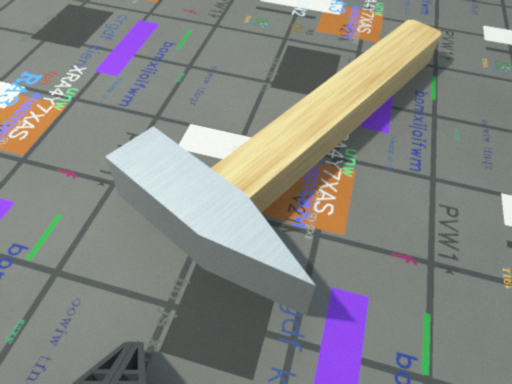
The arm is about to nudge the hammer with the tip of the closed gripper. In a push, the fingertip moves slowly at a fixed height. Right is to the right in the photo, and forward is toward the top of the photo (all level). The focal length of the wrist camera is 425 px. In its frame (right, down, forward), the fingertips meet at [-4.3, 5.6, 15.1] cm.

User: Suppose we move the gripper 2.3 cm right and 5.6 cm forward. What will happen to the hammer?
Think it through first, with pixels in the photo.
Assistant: The push goes from [134, 351] to [210, 222].
In the photo, it goes mostly up.
The center of mass is at [215, 196]. Projected to the push's height, it's at [216, 207].
The push's line passes through the center of mass.
Pushing up, through the center of mass, slides it with almost no turn.
Answer: It slides along with almost no turn.
